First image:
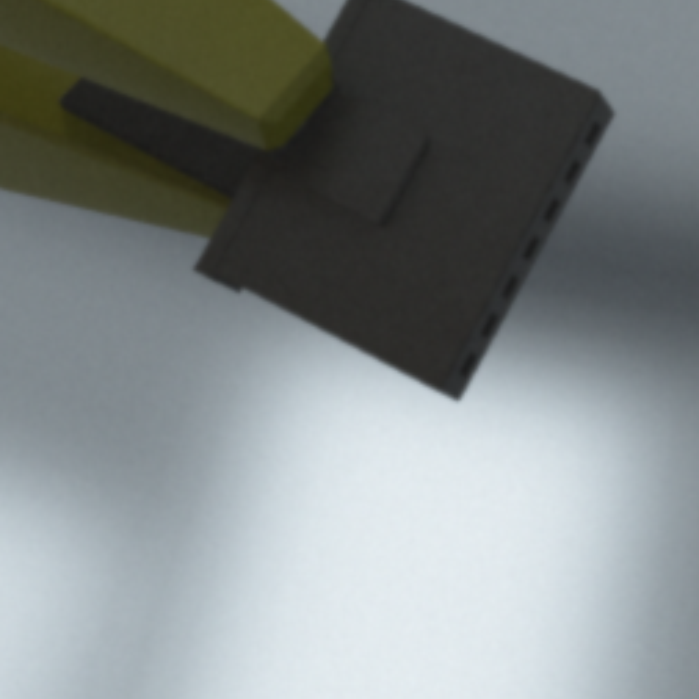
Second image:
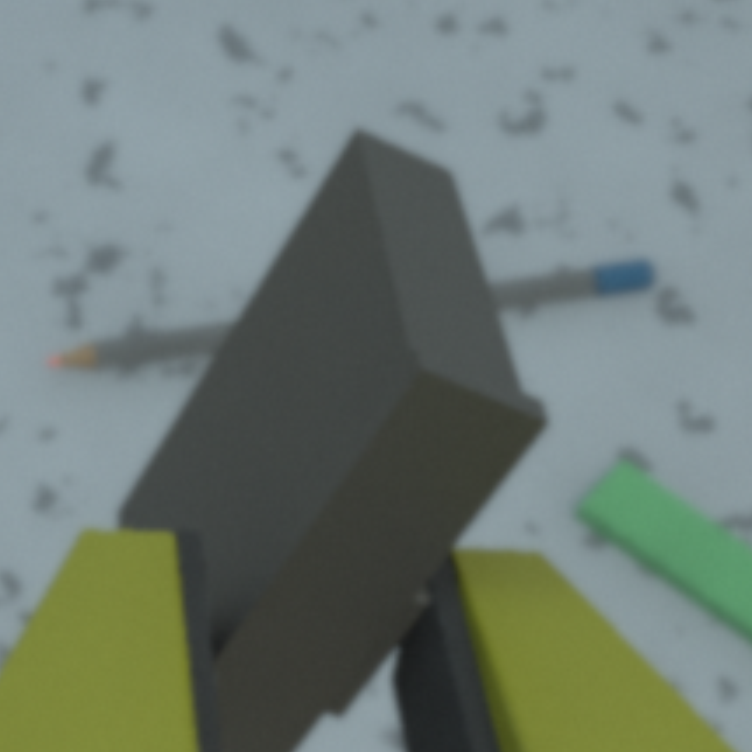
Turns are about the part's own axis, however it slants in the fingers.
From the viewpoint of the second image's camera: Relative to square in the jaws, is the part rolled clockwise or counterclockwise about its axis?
clockwise
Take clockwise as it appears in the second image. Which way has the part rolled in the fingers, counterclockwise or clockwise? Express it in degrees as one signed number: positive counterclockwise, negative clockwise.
-21.9
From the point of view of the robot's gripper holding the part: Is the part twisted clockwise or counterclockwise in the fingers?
clockwise
